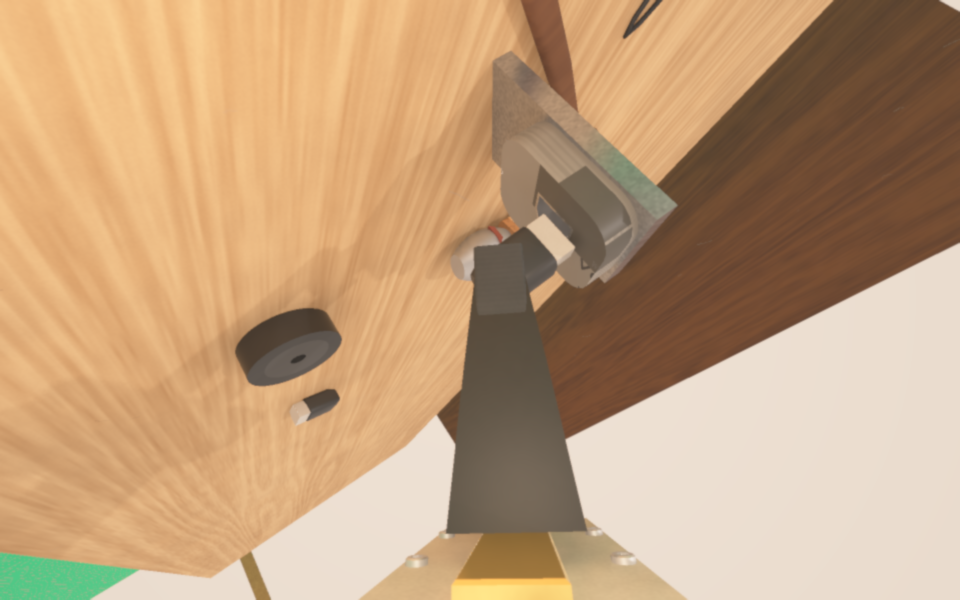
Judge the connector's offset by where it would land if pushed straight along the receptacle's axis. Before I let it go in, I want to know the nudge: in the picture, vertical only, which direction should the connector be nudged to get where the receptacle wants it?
Up
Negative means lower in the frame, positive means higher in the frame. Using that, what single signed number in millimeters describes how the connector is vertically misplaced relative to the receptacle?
-5.9 mm
